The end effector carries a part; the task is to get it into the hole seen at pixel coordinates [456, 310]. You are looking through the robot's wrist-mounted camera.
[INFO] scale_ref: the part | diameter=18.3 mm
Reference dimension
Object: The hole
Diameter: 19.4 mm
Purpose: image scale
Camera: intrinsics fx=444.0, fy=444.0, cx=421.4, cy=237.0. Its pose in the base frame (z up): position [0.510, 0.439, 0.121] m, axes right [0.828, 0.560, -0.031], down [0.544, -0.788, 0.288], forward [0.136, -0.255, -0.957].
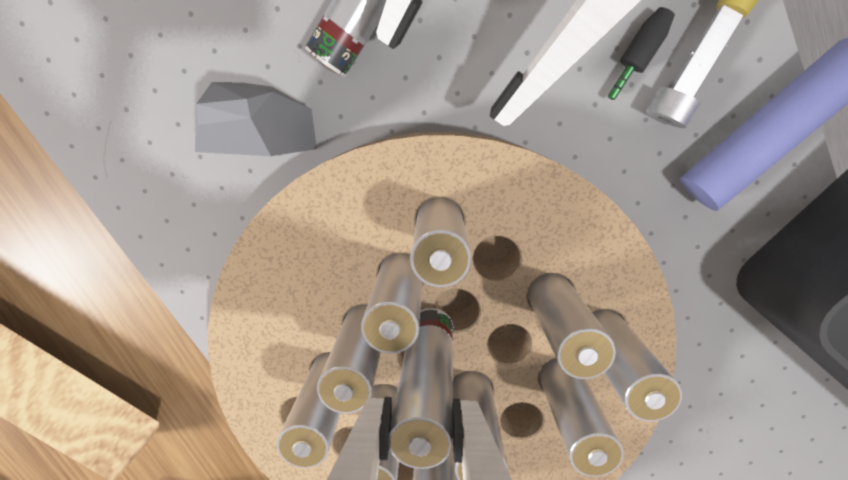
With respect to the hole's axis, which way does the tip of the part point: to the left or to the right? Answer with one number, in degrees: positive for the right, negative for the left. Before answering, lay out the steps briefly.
Tip at (431, 327)
50 mm back along its center line: (423, 408)
If it were straight, that would be at (429, 404)
The difference has a component of 6.7 px to the left
At about 3.19 px/mm, that's 6.7 / 3.19 = 2.1 mm
Its tail end leans asin(2.1 / 50) = 2° that way, so its tip points to the right
Final answer: 2
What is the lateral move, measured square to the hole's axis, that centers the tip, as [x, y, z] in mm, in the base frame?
[5.2, 11.0, 0.0]
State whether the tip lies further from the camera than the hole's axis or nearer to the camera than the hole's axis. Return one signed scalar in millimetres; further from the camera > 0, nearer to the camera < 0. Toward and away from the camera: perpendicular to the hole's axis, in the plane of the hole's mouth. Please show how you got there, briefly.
Tip at (431, 327), hole at (456, 310)
Gap along the axis ≈ 3.3 mm
Pushed straight in, it lands at (431, 323)
Its miss has a component of 12.1 px further from the camera
Scale that way ≈ 2.13 px/mm
Offset = 12.1 / 2.13 = 5.7 mm
Final answer: 5.7
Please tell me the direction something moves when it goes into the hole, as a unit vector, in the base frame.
[0.00, 0.00, -1.00]
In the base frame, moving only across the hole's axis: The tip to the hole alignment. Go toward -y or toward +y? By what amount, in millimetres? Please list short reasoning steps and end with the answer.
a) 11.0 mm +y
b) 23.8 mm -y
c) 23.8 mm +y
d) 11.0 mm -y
Move to the right ≈ 10.8 mm, along [0.80, 0.60, 0.00]
Move further from the camera ≈ -5.7 mm, along [0.60, -0.80, 0.00]
y: 10.8 × 0.6 + -5.7 × -0.8 = 11.0 mm
Final answer: a
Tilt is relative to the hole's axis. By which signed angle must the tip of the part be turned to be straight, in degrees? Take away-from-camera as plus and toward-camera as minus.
+2°
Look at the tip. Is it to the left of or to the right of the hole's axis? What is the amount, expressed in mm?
Left, 10.8 mm
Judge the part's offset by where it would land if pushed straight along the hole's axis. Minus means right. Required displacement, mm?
-10.8 mm
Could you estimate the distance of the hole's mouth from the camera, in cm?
19.1 cm
